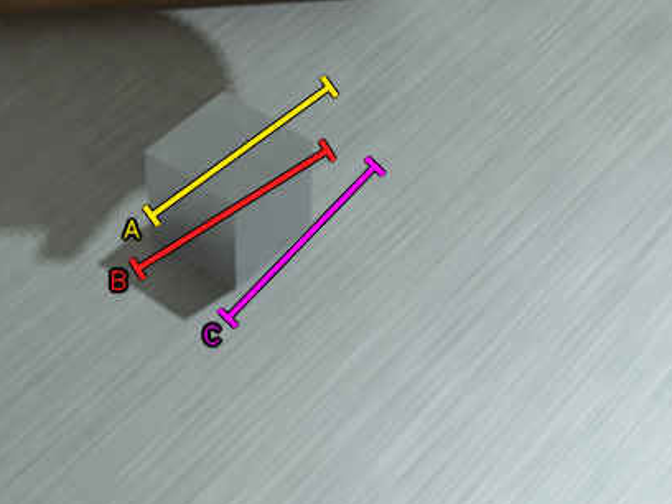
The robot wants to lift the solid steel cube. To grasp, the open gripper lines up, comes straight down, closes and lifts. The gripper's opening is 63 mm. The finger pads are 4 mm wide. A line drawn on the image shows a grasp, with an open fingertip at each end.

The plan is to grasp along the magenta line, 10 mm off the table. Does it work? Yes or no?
No
